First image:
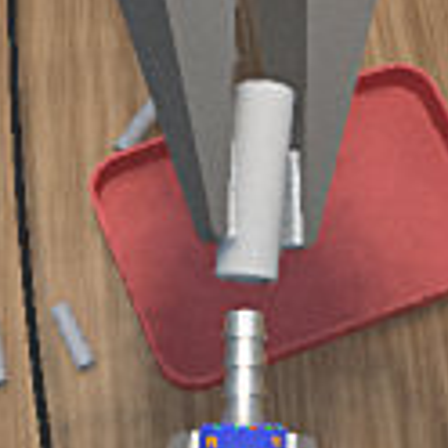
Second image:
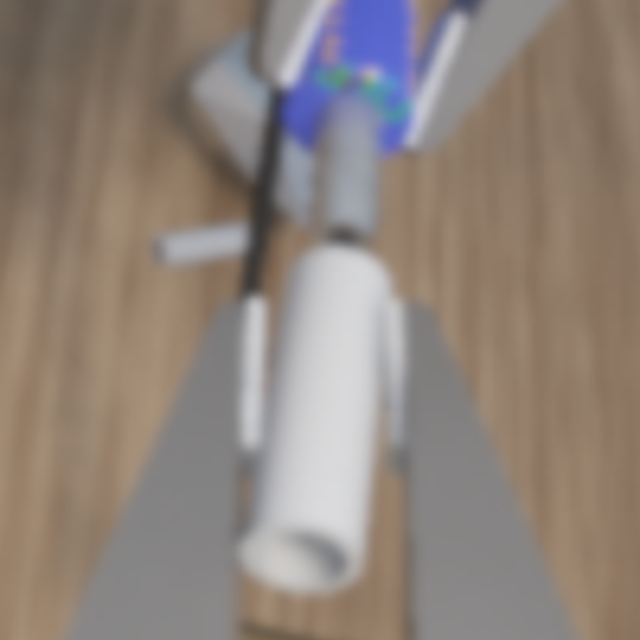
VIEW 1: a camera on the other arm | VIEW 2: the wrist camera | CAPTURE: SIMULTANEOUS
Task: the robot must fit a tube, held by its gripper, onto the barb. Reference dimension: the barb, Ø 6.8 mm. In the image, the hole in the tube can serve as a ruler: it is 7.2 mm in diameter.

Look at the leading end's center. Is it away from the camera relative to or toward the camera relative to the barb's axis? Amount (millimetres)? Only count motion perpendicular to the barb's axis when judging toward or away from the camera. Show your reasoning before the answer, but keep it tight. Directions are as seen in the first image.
The first image: leading end at (245, 279), barb at (244, 312)
The second image: leading end at (338, 283), barb at (342, 242)
Let g be the gap along the axis, d the offset away from the first image's camera, and s the offset to the right in the first image
s ≈ 0.1 mm
In the first image it looks 5.1 mm out along the axis: 0.99 g - 0.11 d = 5.1
In the second image it looks 3.8 mm out along the axis: 0.73 g + 0.59 d - 0.35 s = 3.8
Solving: g = 5.2 mm, d = 0.1 mm
So: Away, 0.1 mm
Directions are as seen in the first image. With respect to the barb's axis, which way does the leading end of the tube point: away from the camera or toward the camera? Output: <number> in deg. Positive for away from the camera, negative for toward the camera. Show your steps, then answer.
Leading end at (245, 279)
30 mm back along its center line: (264, 94)
If it were straight, that would be at (247, 95)
The difference has a component of 1.6 px toward the camera
At about 2.23 px/mm, that's 1.6 / 2.23 = 0.7 mm
Its tail end leans asin(0.7 / 30) = 1° that way, so its leading end points away from the camera
So: 1
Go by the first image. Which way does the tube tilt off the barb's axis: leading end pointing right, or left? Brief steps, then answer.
Leading end at (245, 279)
30 mm back along its center line: (264, 94)
If it were straight, that would be at (247, 95)
The difference has a component of 16.4 px right
At about 6.42 px/mm, that's 16.4 / 6.42 = 2.6 mm
Its tail end leans asin(2.6 / 30) = 5° that way, so its leading end points left
So: Left
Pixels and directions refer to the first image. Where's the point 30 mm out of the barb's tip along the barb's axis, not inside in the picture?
(246, 124)
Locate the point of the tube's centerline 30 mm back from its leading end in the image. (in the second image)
(301, 553)
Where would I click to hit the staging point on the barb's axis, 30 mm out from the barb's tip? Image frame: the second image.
(329, 513)
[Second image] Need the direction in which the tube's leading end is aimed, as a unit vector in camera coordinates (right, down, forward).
[0.09, -0.75, 0.65]
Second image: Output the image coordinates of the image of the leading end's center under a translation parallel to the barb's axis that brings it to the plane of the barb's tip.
(340, 242)
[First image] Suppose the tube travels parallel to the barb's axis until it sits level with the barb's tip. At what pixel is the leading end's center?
(245, 312)
